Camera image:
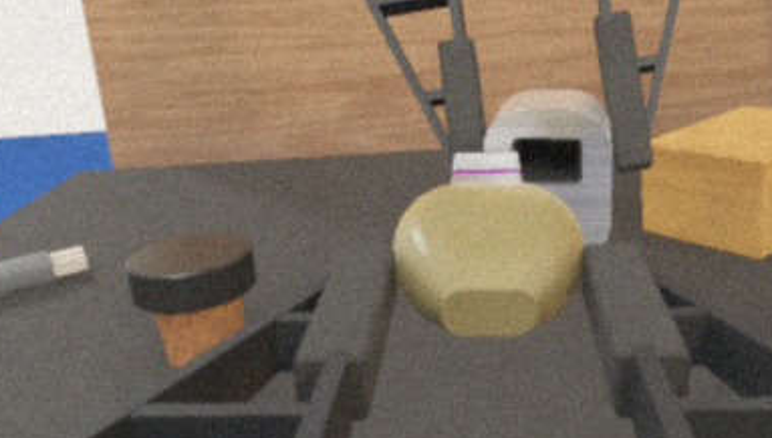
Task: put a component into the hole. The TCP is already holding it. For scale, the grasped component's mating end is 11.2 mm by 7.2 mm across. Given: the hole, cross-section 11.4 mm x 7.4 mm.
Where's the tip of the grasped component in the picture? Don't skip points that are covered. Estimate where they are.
x=486, y=172
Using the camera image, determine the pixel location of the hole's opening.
x=546, y=161
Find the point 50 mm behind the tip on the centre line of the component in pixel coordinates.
x=488, y=279
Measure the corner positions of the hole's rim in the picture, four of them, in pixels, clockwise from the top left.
x=514, y=140, x=579, y=141, x=578, y=181, x=514, y=180
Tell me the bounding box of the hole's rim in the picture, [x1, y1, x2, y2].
[514, 140, 579, 181]
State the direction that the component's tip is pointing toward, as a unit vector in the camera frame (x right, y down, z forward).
[0.03, -0.29, 0.96]
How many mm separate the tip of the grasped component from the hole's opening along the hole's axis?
Unclear when looking along the axis: probably 0 to 10 mm. A look from the side would help.
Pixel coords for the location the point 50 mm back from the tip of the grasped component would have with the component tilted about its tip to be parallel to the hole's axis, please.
x=440, y=276
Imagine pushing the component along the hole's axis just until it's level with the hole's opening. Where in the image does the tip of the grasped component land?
x=488, y=168
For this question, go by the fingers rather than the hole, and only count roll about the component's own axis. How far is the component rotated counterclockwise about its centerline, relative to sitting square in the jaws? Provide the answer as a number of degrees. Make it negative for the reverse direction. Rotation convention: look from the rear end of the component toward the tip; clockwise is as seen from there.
0
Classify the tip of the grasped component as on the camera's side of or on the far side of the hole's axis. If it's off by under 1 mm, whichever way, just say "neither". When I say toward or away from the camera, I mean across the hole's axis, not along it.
Far side
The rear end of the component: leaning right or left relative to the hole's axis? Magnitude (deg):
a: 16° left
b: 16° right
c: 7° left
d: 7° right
d
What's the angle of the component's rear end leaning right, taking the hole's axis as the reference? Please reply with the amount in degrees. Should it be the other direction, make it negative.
+7
